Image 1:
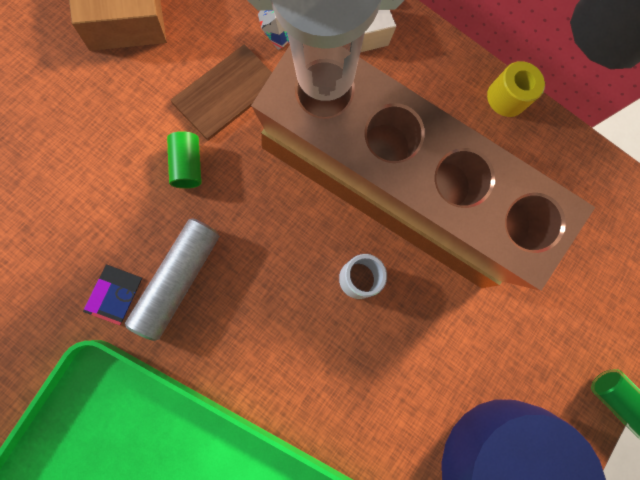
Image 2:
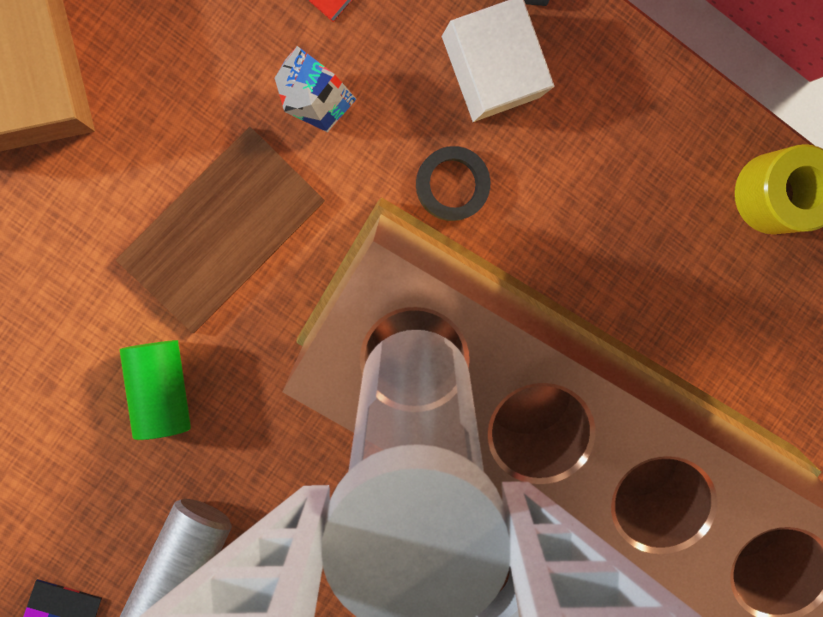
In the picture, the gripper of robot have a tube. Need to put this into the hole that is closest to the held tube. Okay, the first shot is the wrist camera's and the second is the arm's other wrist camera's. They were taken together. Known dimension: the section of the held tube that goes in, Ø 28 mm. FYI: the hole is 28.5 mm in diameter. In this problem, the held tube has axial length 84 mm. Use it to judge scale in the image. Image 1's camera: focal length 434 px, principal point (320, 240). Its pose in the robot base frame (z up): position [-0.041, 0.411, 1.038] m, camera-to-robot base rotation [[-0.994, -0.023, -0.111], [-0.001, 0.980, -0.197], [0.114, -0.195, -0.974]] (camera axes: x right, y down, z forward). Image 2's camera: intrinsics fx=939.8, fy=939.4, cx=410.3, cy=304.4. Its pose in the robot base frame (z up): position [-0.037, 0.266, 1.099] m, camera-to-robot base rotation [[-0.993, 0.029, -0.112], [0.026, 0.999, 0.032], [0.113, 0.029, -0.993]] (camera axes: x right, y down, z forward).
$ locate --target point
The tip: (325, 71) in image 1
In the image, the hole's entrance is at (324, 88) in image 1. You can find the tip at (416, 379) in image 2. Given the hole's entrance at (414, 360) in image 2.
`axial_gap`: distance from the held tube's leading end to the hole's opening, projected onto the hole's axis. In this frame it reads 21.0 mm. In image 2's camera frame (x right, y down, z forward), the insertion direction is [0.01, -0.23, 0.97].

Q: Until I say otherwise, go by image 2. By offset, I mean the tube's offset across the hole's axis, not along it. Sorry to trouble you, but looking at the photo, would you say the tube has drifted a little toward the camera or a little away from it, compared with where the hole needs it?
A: toward

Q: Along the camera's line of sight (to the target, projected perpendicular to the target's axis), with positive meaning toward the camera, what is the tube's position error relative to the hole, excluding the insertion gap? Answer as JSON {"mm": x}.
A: {"mm": 1.1}

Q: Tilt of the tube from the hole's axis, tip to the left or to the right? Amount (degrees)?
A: 0.2° left

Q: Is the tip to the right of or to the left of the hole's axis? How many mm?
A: 0.5 mm right

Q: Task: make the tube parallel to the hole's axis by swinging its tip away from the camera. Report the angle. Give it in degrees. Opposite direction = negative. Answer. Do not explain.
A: +3.8

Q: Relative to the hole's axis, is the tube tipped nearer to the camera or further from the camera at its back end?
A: further
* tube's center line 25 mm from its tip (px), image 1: (325, 51)
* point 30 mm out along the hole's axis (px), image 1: (324, 65)
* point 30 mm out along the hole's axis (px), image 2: (413, 394)
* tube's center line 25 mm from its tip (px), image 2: (416, 417)
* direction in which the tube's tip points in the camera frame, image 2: [0.01, -0.29, 0.96]
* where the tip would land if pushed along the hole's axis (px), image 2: (416, 356)
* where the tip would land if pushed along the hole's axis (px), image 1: (325, 86)

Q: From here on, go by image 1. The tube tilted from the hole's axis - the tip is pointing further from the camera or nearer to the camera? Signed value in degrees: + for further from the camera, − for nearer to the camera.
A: +3.8

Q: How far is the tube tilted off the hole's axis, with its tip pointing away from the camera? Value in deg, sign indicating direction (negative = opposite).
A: +3.8
